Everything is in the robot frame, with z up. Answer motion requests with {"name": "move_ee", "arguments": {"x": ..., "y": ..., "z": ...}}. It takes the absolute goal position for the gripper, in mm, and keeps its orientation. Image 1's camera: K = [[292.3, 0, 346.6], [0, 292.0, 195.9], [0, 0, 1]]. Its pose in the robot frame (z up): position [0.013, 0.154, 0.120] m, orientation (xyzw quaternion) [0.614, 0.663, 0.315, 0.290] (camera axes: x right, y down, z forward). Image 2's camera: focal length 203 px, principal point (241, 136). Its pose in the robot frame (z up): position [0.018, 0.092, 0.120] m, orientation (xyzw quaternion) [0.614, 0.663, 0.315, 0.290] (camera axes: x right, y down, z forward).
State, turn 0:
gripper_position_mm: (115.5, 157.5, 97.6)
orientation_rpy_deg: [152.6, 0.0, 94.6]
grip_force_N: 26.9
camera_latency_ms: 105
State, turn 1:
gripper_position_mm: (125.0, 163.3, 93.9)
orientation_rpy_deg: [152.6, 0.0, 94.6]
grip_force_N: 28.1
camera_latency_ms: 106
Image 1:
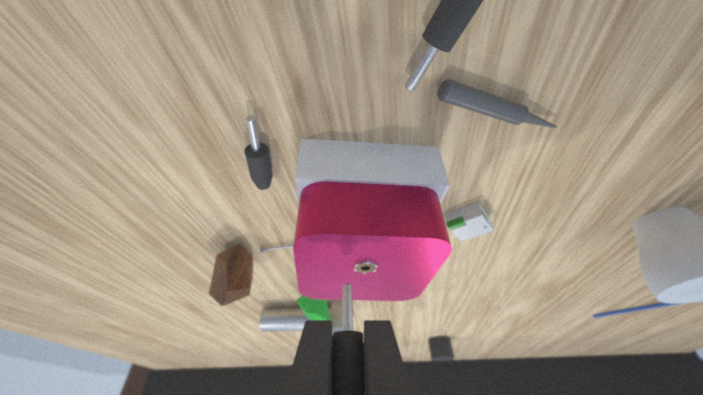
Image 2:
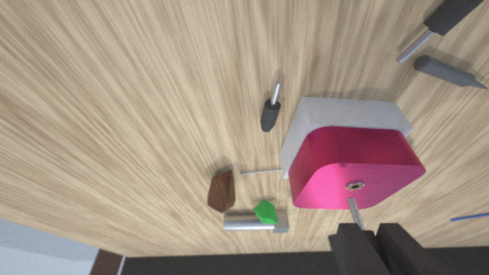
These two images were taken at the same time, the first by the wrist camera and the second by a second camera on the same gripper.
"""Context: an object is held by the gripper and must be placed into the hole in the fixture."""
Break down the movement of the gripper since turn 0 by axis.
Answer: (9.5, 5.8, -3.7)
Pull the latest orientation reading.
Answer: [152.6, 0.0, 94.6]
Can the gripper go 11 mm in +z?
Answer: {"name": "move_ee", "arguments": {"x": 125.0, "y": 163.3, "z": 104.9}}
